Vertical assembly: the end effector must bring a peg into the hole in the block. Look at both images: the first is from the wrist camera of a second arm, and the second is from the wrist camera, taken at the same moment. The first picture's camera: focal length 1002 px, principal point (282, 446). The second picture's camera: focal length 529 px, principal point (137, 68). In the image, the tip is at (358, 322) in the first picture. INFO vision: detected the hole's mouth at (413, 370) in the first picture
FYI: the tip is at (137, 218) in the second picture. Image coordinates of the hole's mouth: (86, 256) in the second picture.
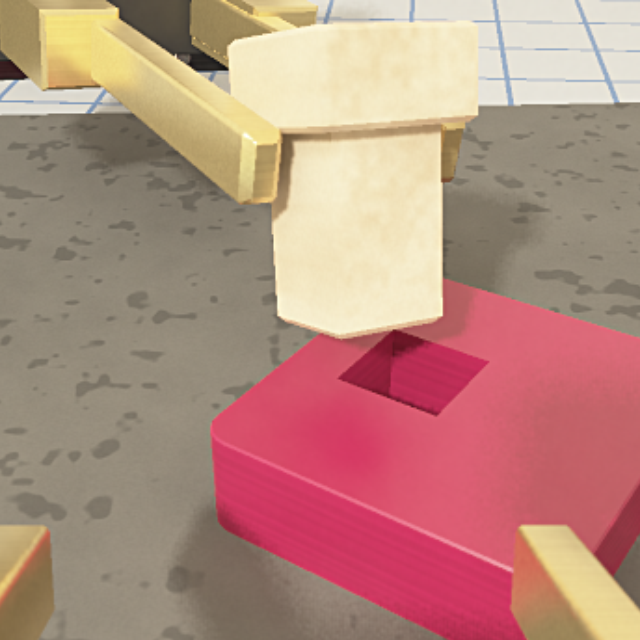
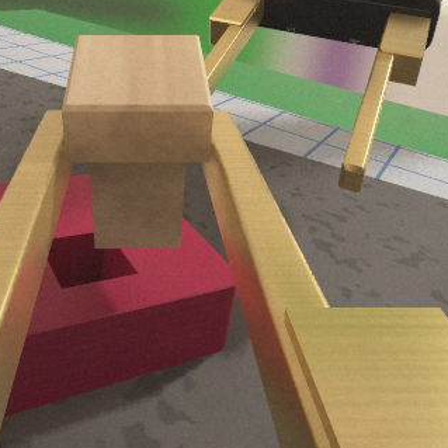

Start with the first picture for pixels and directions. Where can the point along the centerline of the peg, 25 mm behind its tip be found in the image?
(353, 187)
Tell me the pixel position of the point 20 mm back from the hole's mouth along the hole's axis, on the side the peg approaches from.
(420, 283)
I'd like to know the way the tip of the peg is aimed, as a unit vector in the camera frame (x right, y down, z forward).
[0.06, 0.94, 0.32]
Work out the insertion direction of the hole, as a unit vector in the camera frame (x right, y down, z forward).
[0.02, 0.78, 0.62]
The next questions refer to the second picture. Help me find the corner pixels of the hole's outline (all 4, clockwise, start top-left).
(37, 240), (106, 230), (138, 273), (61, 289)
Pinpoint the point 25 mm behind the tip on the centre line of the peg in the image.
(137, 152)
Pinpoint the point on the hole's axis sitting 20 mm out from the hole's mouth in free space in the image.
(93, 195)
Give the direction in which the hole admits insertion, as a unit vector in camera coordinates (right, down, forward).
[-0.13, 0.96, 0.25]
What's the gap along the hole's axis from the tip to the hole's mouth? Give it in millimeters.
14.9 mm
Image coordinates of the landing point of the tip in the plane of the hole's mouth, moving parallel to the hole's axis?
(131, 263)
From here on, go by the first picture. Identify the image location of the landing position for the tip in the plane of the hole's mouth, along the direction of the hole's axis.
(356, 385)
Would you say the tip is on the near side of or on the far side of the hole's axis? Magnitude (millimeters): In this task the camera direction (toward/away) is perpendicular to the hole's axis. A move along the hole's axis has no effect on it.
6.7 mm to the near side
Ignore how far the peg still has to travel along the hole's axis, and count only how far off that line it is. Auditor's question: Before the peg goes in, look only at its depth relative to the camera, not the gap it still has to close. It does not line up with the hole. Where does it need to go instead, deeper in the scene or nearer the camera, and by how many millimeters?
Deeper in the scene, 6.7 mm
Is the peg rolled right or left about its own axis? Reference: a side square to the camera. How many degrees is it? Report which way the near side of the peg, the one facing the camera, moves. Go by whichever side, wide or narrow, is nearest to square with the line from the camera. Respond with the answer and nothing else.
32.4° right
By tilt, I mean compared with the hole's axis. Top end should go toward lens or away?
toward
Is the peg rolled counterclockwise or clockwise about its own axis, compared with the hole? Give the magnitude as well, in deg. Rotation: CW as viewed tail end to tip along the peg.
25.2° clockwise
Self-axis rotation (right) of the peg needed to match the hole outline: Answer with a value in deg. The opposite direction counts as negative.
25.2
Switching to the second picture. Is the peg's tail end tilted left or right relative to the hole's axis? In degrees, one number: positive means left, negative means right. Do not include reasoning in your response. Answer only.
6.5
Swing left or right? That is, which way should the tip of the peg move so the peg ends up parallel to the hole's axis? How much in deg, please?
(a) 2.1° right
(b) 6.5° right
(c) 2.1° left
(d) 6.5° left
d
